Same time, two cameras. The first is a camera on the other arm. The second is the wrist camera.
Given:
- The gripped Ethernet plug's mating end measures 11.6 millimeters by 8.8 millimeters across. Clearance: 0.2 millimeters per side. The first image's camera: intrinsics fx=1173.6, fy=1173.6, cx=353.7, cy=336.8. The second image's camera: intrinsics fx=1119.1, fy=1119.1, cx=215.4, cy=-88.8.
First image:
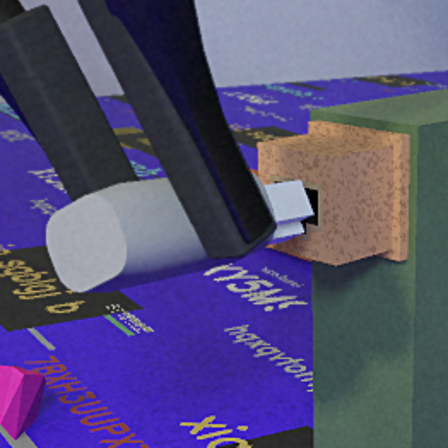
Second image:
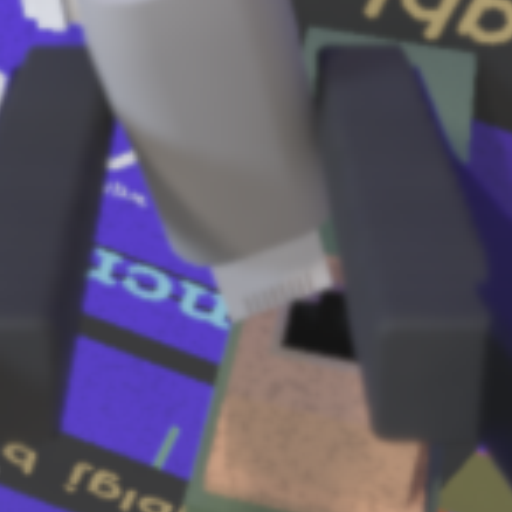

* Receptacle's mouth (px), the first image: (296, 203)
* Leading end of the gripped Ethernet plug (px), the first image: (284, 208)
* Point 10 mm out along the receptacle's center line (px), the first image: (257, 211)
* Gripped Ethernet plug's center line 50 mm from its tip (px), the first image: (88, 243)
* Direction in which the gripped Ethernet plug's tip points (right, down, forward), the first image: [0.53, -0.19, 0.83]
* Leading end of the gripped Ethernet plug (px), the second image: (273, 280)
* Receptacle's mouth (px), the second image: (335, 332)
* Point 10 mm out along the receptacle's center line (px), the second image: (341, 280)
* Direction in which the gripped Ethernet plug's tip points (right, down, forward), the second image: [0.21, 0.76, 0.61]
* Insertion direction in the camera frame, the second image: [0.00, 0.81, 0.59]
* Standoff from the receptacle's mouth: 10 mm
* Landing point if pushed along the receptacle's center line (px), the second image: (270, 333)
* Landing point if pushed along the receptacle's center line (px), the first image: (323, 199)

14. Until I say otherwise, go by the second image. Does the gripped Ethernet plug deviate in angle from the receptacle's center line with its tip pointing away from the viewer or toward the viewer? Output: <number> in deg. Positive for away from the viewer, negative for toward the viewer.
4

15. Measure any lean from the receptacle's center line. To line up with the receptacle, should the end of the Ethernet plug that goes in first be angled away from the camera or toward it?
toward

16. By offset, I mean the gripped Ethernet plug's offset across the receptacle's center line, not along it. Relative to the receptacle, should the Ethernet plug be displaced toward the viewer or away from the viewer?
Away from the viewer

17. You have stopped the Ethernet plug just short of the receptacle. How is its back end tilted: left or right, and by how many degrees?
Left, 12°

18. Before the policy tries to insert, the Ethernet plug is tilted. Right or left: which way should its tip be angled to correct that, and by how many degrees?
Left, 12 degrees

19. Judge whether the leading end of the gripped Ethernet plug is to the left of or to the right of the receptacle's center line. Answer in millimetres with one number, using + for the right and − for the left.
-8

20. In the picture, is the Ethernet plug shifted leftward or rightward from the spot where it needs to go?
It's shifted leftward.

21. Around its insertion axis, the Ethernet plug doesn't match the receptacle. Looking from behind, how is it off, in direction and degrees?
Counter-clockwise by 29°

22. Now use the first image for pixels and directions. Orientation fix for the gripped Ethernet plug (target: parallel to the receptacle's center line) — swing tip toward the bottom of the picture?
No

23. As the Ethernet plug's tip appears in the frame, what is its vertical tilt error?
Tip tilted down

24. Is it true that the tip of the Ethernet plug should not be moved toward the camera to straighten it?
No

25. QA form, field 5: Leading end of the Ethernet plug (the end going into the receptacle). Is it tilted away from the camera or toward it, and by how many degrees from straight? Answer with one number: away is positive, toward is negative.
13°
